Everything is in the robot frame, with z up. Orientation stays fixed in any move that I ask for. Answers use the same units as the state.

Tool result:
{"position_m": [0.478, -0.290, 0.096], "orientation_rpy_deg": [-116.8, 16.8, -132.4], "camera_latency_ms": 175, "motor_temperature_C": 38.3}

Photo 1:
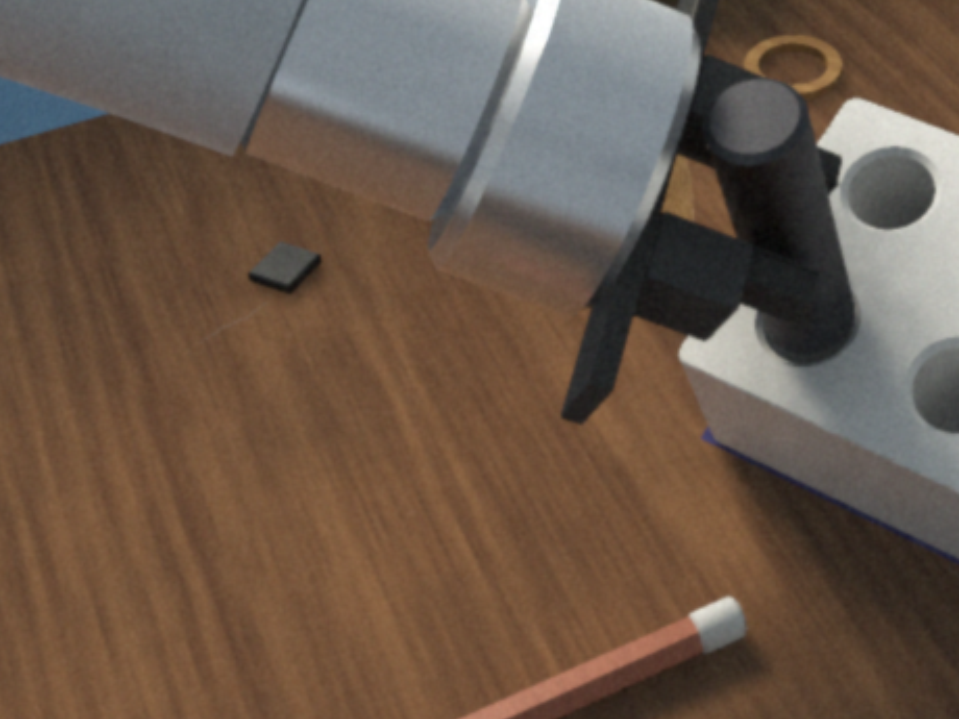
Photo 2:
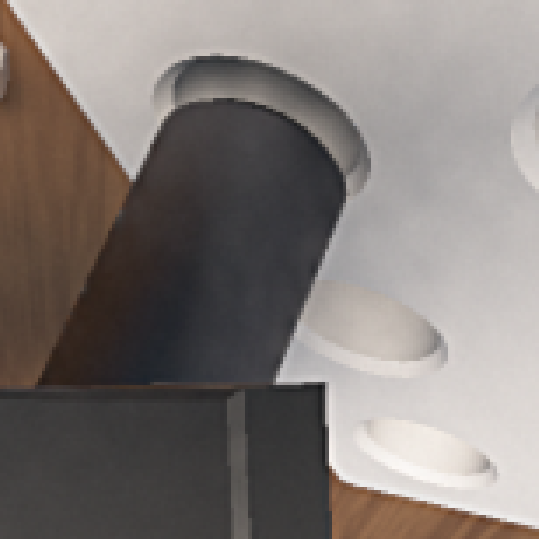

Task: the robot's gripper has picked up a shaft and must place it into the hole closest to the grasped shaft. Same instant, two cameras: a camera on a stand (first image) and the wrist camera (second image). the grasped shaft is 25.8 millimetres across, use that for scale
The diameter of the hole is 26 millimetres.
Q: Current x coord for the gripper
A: 0.478

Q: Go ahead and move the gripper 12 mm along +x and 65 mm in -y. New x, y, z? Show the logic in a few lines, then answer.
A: Now at [0.478, -0.290, 0.096]
Move by [0.012, -0.065, 0.000]
x: 0.478 + 0.012 = 0.490
y: -0.290 - 0.065 = -0.355
z: 0.096 + 0.000 = 0.096
Answer: [0.490, -0.355, 0.096]
